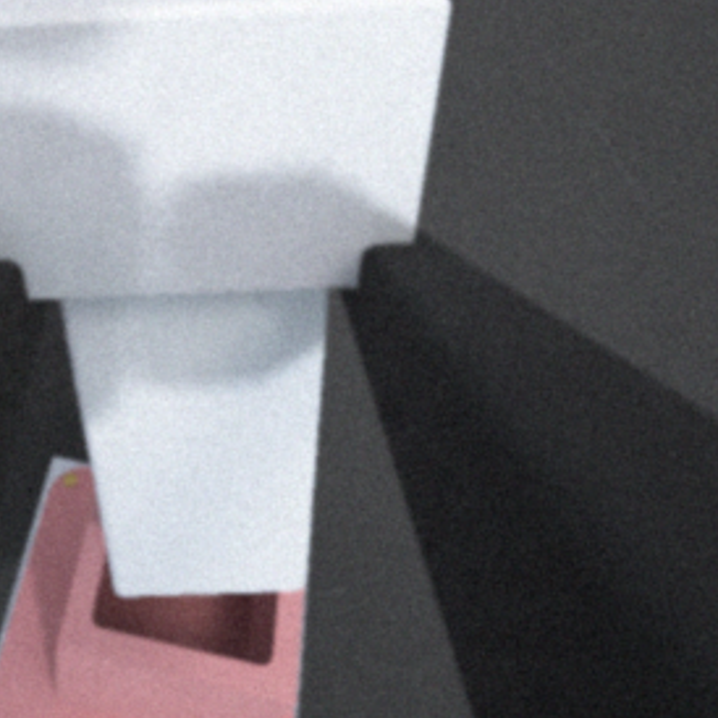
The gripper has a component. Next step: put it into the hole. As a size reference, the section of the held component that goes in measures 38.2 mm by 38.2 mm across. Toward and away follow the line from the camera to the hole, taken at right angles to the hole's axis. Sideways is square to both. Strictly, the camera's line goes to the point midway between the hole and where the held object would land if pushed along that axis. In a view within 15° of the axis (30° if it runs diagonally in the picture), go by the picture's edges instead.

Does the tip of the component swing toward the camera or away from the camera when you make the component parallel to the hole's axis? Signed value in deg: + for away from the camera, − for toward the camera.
7

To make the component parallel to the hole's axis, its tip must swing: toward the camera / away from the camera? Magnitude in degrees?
7° away

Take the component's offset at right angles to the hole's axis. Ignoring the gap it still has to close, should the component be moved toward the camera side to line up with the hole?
Yes

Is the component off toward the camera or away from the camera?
away from the camera

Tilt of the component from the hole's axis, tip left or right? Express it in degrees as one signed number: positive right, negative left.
12

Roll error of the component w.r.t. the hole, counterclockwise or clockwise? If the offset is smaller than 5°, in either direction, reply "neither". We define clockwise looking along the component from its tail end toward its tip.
counterclockwise

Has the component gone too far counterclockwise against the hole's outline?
Yes

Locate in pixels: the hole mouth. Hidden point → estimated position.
(195, 551)

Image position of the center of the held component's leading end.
(206, 507)

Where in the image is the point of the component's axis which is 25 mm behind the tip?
(202, 437)

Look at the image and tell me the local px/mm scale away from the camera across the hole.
4.5

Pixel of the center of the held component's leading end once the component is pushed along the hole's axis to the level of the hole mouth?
(198, 529)
